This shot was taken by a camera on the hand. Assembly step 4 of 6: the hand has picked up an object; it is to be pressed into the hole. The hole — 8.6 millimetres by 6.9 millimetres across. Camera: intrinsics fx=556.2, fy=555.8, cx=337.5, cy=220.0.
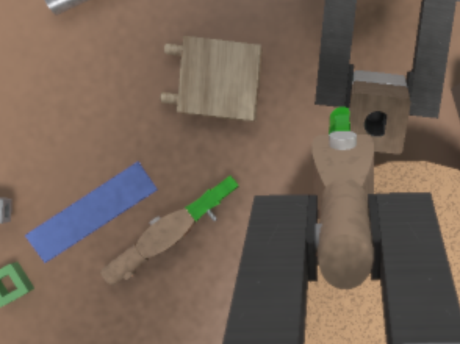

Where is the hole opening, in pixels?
(377,124)
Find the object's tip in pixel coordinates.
(342,119)
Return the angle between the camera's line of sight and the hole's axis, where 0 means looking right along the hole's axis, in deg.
20°
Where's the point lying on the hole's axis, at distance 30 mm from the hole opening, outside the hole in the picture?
(379,159)
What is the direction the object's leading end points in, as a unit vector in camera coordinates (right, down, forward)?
[0.00, -0.44, 0.90]
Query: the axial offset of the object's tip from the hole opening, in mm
12.3 mm
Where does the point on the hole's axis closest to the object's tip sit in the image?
(378,137)
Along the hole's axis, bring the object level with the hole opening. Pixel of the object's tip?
(343,106)
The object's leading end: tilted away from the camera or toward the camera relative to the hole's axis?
Away
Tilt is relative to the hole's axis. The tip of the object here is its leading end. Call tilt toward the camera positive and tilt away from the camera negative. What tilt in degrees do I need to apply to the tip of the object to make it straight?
+3°
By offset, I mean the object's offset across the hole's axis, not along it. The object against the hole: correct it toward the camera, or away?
away
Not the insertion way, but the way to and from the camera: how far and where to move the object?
5.7 mm farther from the camera
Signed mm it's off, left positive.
11.5 mm
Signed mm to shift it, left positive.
-11.5 mm
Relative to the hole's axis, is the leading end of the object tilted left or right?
Left
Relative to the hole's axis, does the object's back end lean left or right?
Right
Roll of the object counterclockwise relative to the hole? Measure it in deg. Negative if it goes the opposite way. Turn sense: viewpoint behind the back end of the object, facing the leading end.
7
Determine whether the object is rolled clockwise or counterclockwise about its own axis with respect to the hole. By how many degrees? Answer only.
Counterclockwise, 7°
